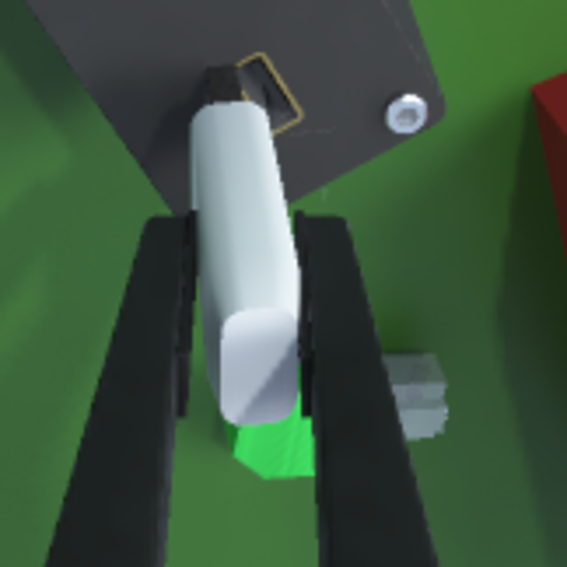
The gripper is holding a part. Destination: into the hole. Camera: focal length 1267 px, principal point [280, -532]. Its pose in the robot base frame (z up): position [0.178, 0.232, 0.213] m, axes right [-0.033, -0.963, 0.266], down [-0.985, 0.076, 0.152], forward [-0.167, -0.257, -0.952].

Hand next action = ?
Tilt the part's tail end 7 degrees farther from the camera, pivoting on its tip. Roll it 29 degrees counterclockwise, as seen from its tail end. Shift the part 0.006 m right. Then guide it straight in.
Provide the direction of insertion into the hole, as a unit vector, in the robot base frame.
[0.07, -0.14, -0.99]
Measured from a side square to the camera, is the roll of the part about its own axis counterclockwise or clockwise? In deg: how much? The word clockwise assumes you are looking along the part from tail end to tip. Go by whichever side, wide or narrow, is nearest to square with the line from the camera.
8 degrees clockwise
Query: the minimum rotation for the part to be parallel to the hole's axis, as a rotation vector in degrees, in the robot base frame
[0, -7, 1]
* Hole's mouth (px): [265, 93]
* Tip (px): [221, 104]
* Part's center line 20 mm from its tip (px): [235, 200]
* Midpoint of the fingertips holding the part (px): [246, 236]
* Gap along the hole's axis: 0.001 m
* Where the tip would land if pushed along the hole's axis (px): [220, 100]
